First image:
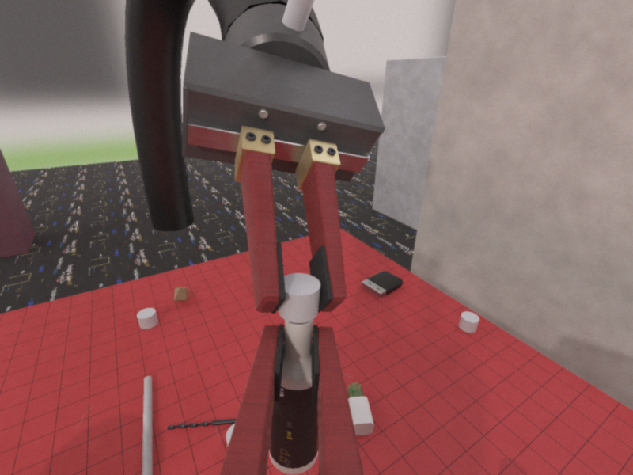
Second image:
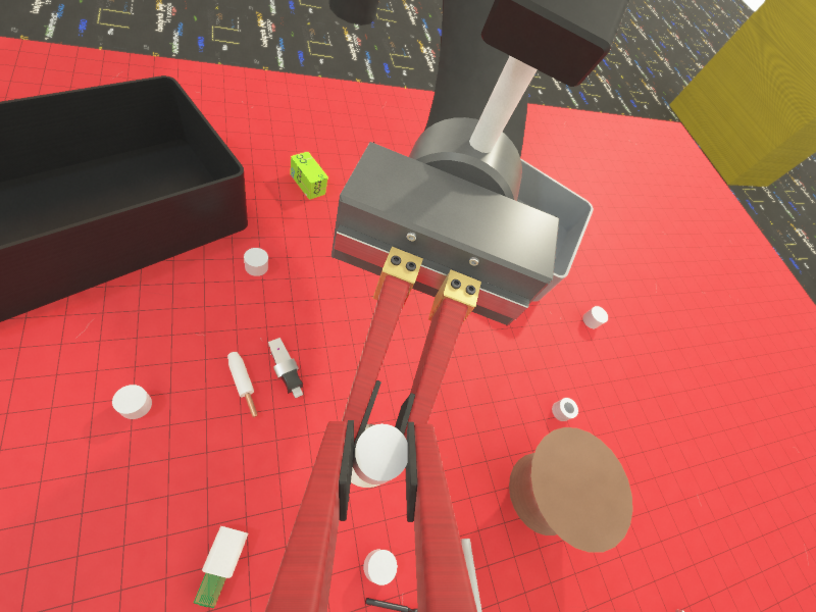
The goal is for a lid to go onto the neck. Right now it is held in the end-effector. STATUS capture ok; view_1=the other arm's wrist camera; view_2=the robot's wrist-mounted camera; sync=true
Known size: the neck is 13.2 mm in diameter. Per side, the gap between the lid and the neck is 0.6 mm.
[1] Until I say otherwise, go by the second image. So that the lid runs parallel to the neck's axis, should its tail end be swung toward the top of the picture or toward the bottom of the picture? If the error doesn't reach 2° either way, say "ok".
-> Down
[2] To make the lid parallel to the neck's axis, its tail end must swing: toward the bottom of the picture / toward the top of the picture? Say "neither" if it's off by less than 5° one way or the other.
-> Down
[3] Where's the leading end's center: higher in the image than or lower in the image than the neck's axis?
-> Lower
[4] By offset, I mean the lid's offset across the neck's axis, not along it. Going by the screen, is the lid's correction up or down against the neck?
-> The correction is up on the screen.
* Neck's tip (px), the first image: (299, 317)
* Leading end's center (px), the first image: (298, 310)
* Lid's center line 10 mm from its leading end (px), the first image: (299, 292)
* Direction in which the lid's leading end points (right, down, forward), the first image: [-0.07, 0.92, 0.40]
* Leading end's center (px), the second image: (376, 457)
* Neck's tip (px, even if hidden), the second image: (375, 453)
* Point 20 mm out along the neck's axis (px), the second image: (382, 451)
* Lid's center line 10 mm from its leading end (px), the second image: (380, 453)
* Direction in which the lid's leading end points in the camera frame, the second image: [-0.21, 0.46, 0.86]
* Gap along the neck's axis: 2.6 mm
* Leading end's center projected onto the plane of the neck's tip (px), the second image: (375, 457)
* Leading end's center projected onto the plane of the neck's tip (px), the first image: (298, 315)
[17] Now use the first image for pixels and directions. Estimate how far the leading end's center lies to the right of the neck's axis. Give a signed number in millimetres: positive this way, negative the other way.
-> -0.5
